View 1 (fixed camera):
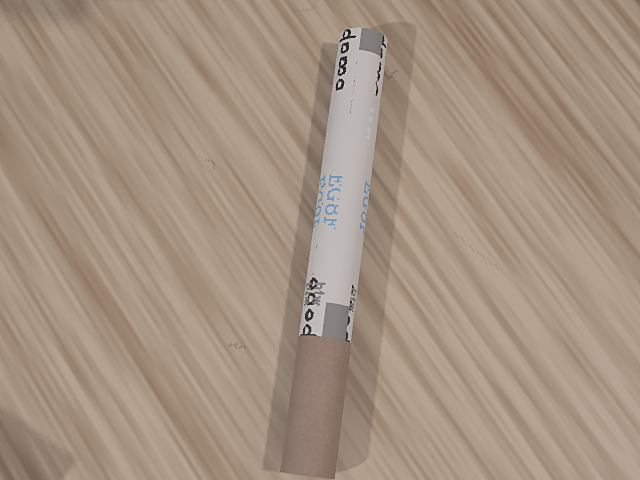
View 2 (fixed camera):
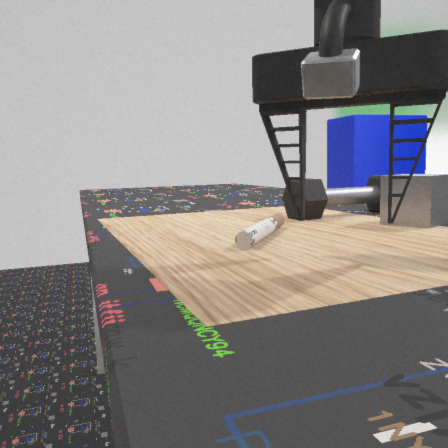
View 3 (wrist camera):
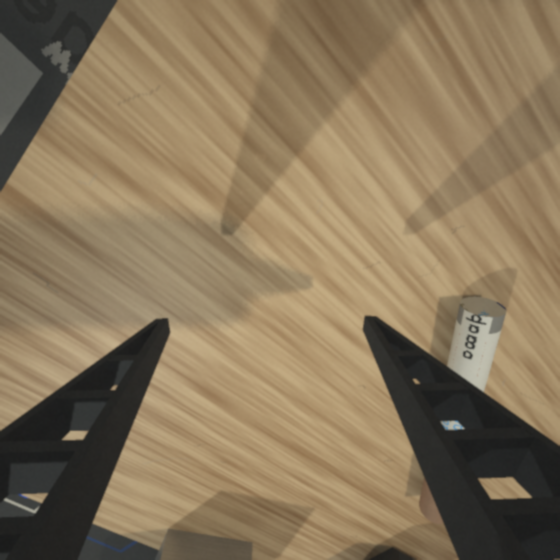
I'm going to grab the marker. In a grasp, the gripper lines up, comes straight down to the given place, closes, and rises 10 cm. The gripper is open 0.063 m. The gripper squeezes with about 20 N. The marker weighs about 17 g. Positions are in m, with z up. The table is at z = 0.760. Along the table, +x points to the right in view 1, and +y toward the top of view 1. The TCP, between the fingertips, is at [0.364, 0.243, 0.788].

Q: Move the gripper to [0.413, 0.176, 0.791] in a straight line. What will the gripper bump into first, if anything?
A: Nothing
